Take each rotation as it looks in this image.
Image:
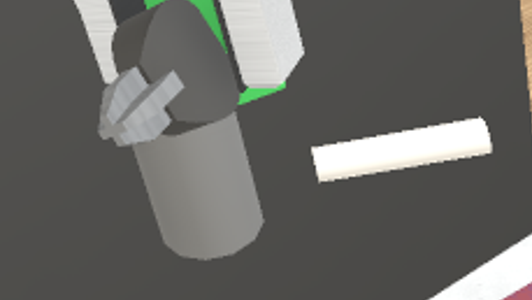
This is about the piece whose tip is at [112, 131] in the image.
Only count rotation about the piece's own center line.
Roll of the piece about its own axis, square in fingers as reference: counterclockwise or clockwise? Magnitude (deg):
counterclockwise, 21°
